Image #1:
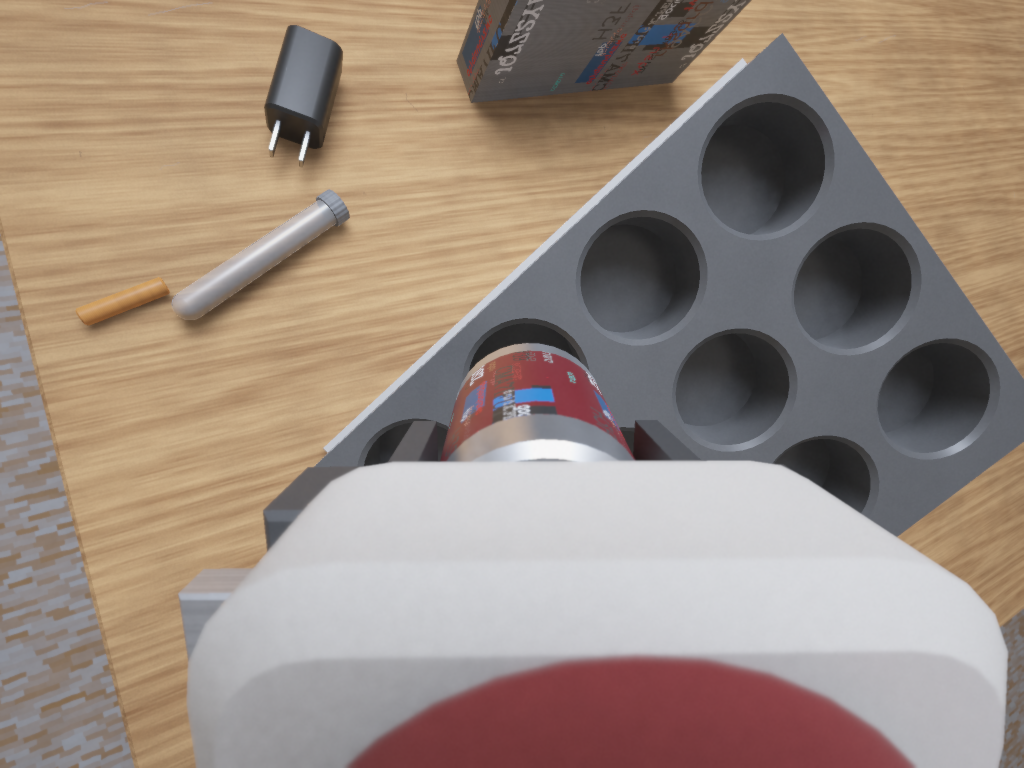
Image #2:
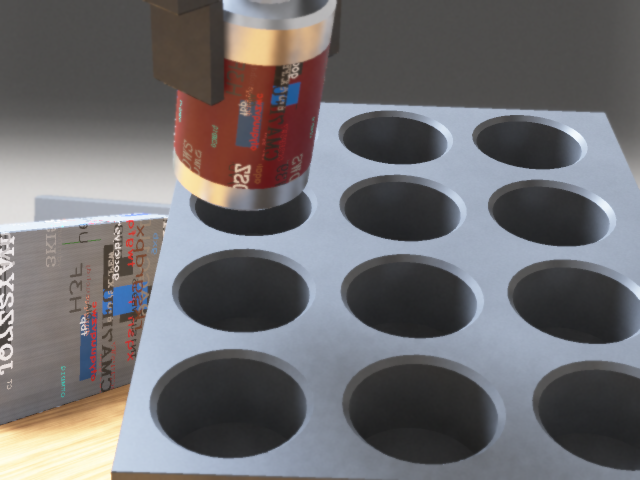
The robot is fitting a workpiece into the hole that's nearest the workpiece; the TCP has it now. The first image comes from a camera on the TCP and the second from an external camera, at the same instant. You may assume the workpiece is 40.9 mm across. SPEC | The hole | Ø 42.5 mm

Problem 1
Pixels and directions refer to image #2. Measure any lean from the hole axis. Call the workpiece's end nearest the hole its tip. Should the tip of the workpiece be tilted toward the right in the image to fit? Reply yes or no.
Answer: yes
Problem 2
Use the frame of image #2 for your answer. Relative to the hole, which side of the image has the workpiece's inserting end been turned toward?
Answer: Left
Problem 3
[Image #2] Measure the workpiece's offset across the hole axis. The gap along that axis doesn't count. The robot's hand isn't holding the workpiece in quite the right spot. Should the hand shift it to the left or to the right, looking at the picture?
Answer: It should shift it to the right.
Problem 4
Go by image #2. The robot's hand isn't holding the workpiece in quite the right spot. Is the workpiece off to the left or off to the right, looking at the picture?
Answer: It's off to the left.
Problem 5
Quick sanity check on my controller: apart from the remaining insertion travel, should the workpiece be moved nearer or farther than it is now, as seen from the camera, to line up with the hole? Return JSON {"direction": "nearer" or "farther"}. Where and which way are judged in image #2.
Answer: {"direction": "farther"}
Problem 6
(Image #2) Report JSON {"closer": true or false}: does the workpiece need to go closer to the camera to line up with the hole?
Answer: {"closer": false}
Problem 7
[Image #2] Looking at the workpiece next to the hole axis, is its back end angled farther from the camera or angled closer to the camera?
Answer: closer
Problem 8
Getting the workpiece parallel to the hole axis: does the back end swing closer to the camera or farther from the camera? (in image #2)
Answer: farther
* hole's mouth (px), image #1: (526, 382)
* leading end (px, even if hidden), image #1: (528, 412)
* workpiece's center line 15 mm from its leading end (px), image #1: (530, 435)
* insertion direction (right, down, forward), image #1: [-0.02, -0.21, 0.98]
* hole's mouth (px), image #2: (244, 288)
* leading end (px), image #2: (240, 173)
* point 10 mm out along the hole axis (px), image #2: (244, 262)
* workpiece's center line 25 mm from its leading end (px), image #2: (248, 102)
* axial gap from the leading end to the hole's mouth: 43 mm
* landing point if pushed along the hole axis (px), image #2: (240, 289)
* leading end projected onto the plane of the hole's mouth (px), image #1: (522, 381)
